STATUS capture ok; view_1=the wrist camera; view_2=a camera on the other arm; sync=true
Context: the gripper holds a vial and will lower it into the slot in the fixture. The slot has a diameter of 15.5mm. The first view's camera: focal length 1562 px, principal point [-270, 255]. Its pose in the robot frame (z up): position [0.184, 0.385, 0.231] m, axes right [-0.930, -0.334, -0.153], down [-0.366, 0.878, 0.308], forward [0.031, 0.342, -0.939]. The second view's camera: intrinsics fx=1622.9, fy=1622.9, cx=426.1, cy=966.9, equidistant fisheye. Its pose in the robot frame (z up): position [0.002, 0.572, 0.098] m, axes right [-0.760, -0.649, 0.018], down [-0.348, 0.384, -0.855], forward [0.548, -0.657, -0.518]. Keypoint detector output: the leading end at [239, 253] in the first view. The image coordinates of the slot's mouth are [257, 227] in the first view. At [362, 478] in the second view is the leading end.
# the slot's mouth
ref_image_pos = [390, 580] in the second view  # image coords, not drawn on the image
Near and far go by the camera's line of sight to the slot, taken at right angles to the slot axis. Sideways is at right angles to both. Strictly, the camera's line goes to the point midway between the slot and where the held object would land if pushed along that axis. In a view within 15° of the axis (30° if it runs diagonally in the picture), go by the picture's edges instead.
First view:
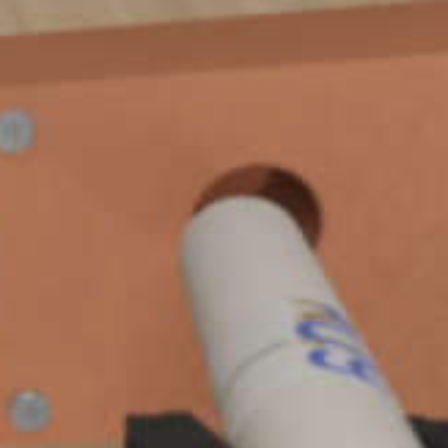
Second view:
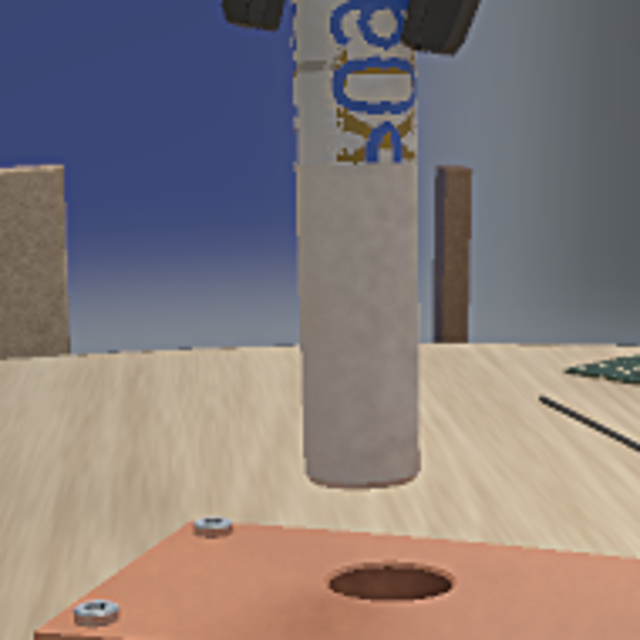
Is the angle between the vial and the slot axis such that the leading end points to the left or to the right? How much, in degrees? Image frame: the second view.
right, 1.6°

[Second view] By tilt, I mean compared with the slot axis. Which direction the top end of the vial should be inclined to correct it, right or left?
It should be inclined to the right.

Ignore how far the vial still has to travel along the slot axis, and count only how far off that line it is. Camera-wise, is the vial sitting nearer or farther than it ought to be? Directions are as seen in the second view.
farther

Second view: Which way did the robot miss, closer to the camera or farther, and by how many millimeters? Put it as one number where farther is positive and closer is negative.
+2 mm

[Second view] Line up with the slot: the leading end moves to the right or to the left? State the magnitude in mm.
right, 4 mm

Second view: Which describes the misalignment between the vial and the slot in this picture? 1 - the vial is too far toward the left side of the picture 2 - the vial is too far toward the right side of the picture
1

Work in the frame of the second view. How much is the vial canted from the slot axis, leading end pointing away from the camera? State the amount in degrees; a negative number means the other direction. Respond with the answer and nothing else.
-2.1

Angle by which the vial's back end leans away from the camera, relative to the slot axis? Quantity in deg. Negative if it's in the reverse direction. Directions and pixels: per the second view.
2.1

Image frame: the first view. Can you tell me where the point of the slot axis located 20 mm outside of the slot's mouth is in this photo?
[286, 279]

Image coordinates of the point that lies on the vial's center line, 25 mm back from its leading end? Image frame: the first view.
[267, 322]

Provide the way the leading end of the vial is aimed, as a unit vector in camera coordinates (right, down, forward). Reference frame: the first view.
[0.19, -0.28, 0.94]

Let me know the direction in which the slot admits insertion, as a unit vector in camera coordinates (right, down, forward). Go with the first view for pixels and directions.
[0.15, -0.31, 0.94]

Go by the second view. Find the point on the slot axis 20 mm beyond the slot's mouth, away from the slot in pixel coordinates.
[392, 424]

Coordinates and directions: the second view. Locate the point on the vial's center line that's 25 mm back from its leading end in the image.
[358, 277]

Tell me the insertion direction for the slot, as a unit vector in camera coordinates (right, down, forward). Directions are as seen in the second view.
[-0.02, 0.86, 0.52]

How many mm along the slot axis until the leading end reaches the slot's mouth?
13 mm

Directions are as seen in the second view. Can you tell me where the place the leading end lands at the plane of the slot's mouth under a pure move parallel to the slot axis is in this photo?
[362, 575]

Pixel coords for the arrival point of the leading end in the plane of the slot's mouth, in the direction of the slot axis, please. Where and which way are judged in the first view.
[224, 222]

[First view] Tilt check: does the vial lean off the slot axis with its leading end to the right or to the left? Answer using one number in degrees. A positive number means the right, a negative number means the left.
1.2

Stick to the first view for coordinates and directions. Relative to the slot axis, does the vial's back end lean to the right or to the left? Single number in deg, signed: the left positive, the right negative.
1.2
